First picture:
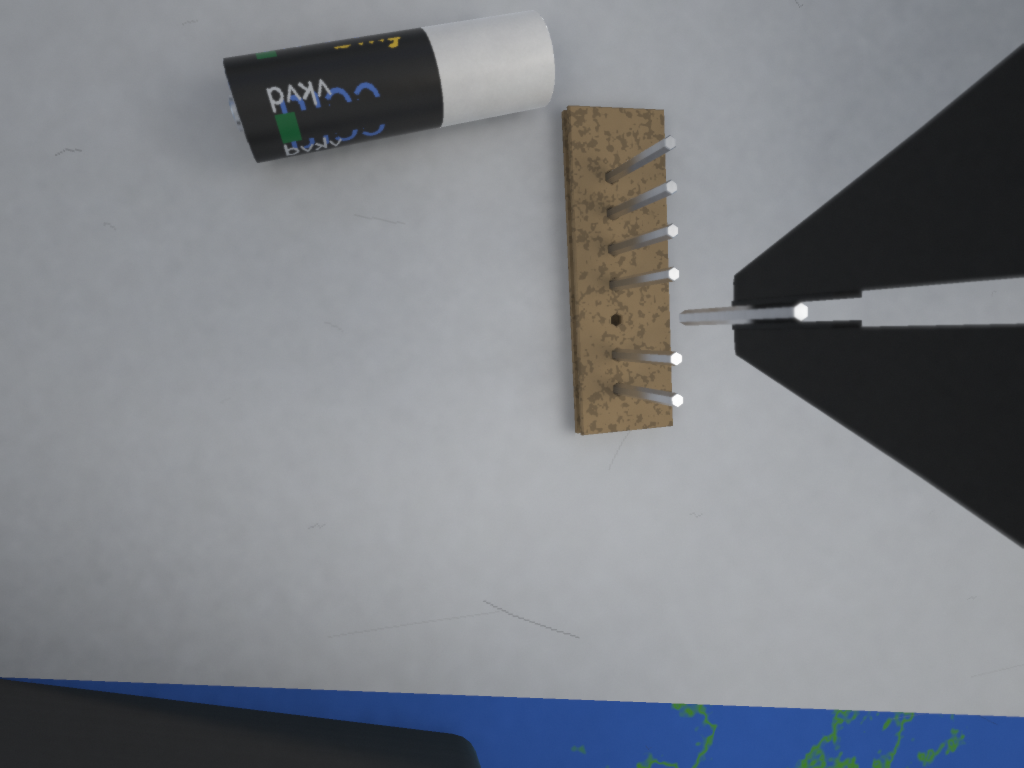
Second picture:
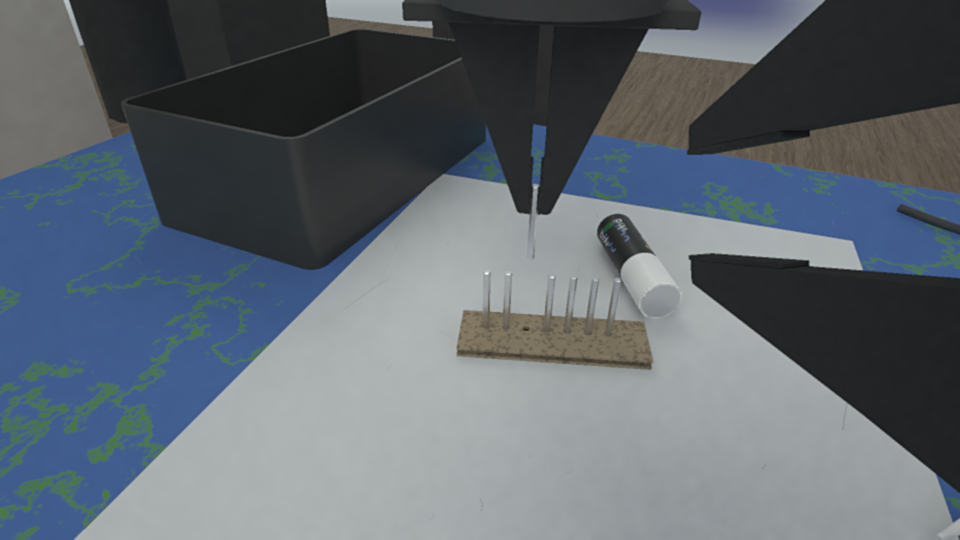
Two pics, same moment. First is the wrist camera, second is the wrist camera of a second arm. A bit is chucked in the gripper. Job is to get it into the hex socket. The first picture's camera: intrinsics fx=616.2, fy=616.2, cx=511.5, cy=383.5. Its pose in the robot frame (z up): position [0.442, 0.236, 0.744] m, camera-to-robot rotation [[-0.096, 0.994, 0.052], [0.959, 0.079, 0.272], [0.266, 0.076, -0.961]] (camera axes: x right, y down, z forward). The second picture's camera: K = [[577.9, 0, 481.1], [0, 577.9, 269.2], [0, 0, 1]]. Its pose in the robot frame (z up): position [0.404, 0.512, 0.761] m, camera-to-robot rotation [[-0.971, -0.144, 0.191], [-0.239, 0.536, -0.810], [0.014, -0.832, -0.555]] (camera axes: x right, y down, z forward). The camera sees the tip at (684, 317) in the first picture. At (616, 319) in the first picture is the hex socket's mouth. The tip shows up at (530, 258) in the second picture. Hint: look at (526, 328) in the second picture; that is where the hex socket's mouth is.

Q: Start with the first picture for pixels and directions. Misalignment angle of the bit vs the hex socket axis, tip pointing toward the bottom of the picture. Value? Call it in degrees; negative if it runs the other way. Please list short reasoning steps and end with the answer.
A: Tip at (684, 317)
30 mm back along its center line: (783, 312)
If it were straight, that would be at (783, 312)
The difference has a component of 0.0 px toward the bottom of the picture
At about 6.18 px/mm, that's 0.0 / 6.18 = 0.0 mm
Its back end leans asin(0.0 / 30) = 0° that way
Final answer: 0
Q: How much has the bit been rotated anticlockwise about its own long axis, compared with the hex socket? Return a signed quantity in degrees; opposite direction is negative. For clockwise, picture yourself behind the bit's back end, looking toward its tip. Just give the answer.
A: 0
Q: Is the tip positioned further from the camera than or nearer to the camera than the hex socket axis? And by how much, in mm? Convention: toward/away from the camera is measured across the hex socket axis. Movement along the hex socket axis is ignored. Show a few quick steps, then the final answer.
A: The first picture: tip at (684, 317), hex socket at (616, 319)
The second picture: tip at (530, 258), hex socket at (526, 328)
Let g be the gap along the axis, d the offset away from the first picture's camera, and s the offset downward in the first picture
s ≈ 0.4 mm
In the first picture it looks 14.0 mm out along the axis: 0.42 g + 0.91 d = 14.0
In the second picture it looks 30.0 mm out along the axis: 0.77 g - 0.63 d - 0.02 s = 30.0
Solving: g = 37.4 mm, d = -1.9 mm
Final answer: 1.9 mm nearer
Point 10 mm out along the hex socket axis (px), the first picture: (633, 318)
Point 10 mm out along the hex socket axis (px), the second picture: (527, 311)
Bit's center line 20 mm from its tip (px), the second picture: (533, 216)
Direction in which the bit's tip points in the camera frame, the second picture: [-0.01, 0.83, 0.56]
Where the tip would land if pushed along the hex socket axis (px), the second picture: (525, 325)
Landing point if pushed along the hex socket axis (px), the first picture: (610, 321)
